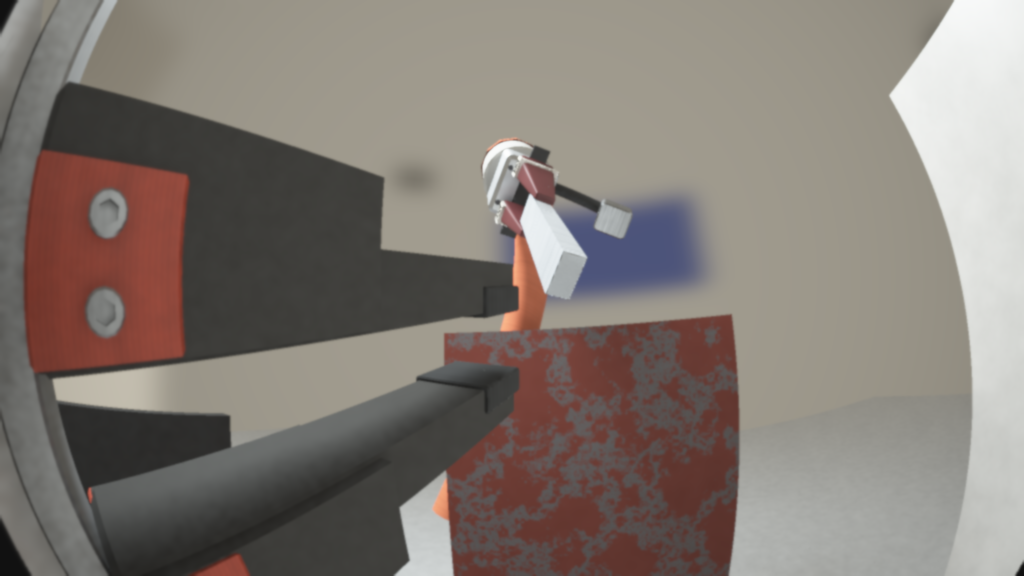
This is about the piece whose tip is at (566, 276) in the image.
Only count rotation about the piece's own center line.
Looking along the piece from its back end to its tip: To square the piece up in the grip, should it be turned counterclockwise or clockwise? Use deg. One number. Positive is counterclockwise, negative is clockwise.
+2
